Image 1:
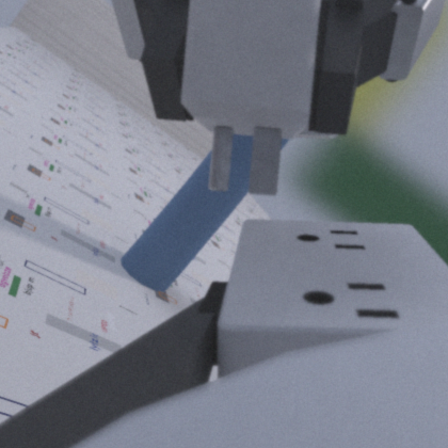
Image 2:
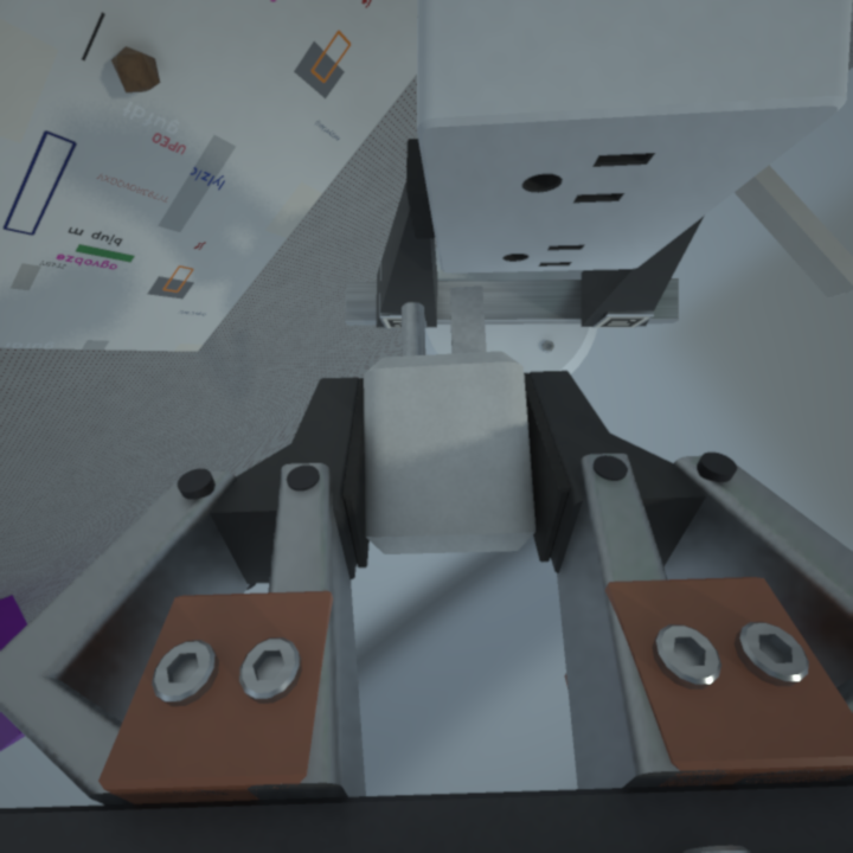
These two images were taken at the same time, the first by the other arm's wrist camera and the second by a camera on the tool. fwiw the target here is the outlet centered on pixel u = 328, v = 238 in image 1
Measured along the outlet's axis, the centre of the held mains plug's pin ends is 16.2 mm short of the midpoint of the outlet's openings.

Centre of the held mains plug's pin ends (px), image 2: [440, 304]
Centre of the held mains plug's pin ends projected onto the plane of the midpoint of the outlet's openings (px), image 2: [441, 224]
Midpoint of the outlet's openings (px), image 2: [577, 182]
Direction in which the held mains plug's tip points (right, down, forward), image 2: [-0.03, -0.98, 0.18]

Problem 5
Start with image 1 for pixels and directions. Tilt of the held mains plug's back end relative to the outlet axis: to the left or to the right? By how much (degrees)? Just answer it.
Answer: Right, 3°

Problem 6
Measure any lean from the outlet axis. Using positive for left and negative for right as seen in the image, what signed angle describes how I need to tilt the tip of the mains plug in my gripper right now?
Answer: -3°

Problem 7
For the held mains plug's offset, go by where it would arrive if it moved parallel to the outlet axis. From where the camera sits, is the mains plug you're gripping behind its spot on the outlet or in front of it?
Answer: In front
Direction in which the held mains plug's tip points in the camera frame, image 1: [-0.09, 1.00, 0.01]
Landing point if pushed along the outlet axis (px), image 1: [241, 255]
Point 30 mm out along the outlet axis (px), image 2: [573, 363]
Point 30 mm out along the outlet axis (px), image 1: [335, 132]
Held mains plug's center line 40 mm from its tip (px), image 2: [448, 497]
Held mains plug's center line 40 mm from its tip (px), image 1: [257, 28]

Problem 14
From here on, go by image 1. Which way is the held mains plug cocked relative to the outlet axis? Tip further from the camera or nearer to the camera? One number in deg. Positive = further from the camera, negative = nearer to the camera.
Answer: -14

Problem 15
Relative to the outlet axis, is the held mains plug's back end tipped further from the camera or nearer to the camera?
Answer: Further
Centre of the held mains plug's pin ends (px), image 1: [242, 192]

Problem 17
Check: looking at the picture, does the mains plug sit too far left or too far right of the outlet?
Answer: Too far left
